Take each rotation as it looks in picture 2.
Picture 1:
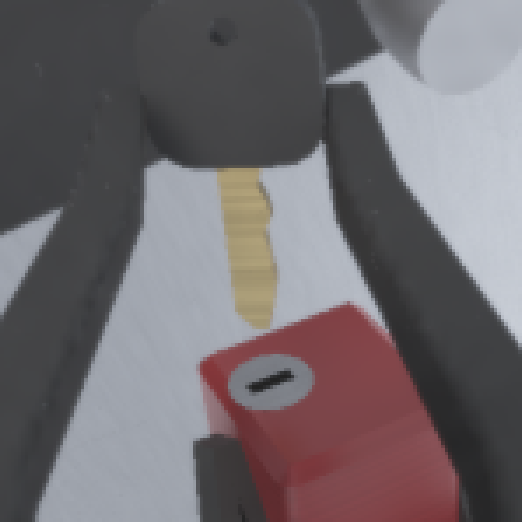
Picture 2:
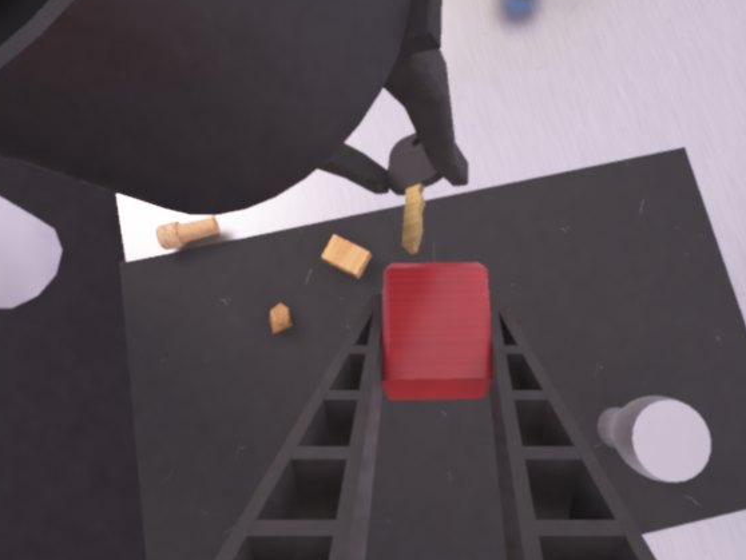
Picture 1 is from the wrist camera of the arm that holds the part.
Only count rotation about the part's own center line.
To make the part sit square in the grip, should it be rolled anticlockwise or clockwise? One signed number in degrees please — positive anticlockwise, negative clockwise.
-13
